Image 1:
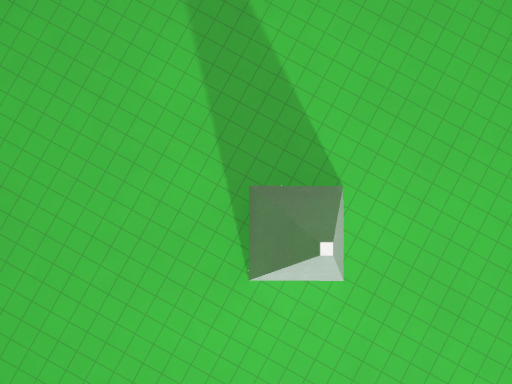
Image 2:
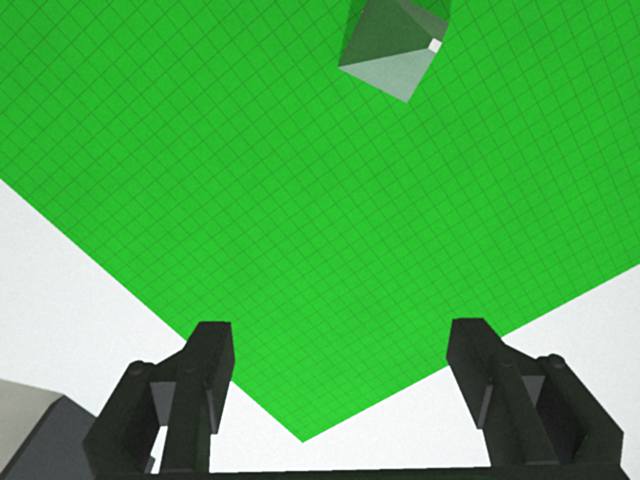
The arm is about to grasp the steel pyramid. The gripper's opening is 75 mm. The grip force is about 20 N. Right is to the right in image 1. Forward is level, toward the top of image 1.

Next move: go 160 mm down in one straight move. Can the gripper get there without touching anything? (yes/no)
yes
